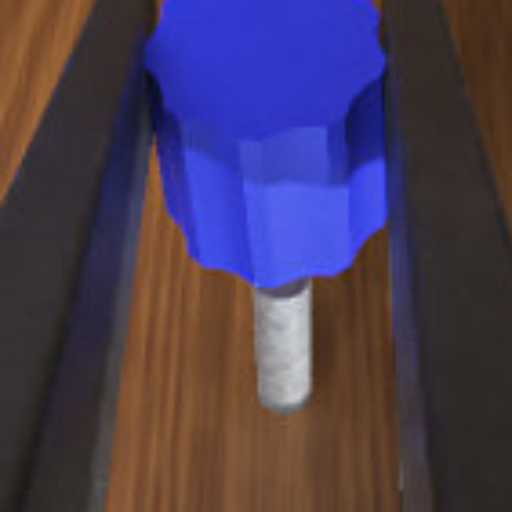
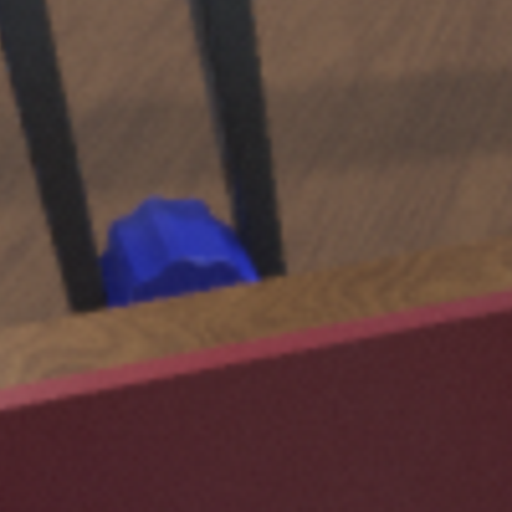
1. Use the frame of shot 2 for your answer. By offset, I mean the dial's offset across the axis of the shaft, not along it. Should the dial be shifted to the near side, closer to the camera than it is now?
No

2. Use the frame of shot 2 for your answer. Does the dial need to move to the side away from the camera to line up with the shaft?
Yes

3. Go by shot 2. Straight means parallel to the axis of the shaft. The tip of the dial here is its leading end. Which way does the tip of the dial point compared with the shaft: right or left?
Right
